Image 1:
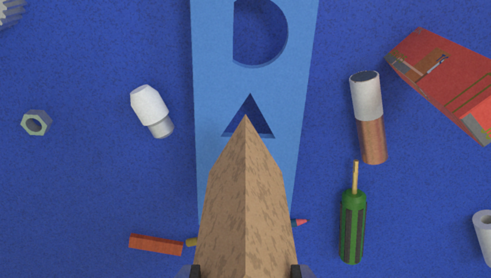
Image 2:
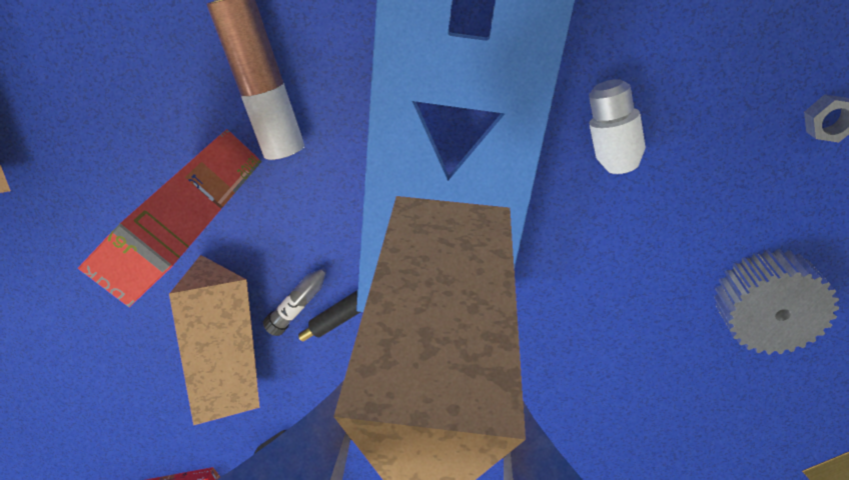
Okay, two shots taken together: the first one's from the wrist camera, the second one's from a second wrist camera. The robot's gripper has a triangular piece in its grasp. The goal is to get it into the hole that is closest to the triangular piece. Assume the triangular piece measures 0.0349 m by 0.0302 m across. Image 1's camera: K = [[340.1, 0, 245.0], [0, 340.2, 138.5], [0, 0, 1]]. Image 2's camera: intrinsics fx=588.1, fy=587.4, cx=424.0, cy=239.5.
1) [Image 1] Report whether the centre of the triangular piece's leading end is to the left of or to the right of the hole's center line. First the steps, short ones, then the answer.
Tip at (245, 153), hole at (248, 123)
Gap along the axis ≈ 55.2 mm
Pushed straight in, it lands at (245, 105)
Its miss has a component of 3.0 px to the left
Scale that way ≈ 1.62 px/mm
Offset = 3.0 / 1.62 = 1.9 mm
Answer: Left
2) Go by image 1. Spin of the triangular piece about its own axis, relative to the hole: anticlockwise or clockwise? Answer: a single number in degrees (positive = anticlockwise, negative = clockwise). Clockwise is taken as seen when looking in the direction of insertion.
2
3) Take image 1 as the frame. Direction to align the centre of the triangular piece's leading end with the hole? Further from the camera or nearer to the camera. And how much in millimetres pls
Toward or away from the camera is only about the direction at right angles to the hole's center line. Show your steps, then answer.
Image 1: tip at (245, 153), hole at (248, 123)
Image 2: tip at (449, 229), hole at (454, 133)
Let g be the gap along the axis, d the offset away from image 1's camera, and s the offset to the right in image 1
s ≈ -1.9 mm
In image 1 it looks 14.1 mm out along the axis: 0.45 g + 0.89 d + 0.01 s = 14.1
In image 2 it looks 29.9 mm out along the axis: 0.34 g - 0.94 d + 0.03 s = 29.9
Solving: g = 55.0 mm, d = -12.0 mm
Answer: Further, 12.0 mm
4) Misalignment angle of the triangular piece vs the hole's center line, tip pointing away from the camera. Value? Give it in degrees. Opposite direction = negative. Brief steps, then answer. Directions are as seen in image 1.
Tip at (245, 153)
50 mm back along its center line: (245, 228)
If it were straight, that would be at (245, 232)
The difference has a component of 4.1 px nearer to the camera
At about 2.19 px/mm, that's 4.1 / 2.19 = 1.9 mm
Its rear end leans asin(1.9 / 50) = 2° that way, so its tip points further from the camera
Answer: 2
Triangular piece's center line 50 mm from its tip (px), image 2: (438, 335)
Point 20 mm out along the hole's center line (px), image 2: (452, 152)
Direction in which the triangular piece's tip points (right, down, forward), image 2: [0.09, -0.53, 0.84]
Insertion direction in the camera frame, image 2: [0.09, -0.50, 0.86]
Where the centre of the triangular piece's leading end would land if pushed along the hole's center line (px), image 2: (456, 162)
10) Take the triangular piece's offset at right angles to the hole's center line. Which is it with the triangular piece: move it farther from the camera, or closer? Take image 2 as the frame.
Move it closer to the camera, 12.1 mm.
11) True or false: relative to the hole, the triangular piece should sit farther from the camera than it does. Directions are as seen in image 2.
False
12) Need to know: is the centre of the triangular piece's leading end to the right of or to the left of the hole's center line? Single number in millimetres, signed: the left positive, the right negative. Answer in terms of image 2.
-2.1
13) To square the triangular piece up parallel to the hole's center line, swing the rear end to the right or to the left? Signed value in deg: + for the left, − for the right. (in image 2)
0
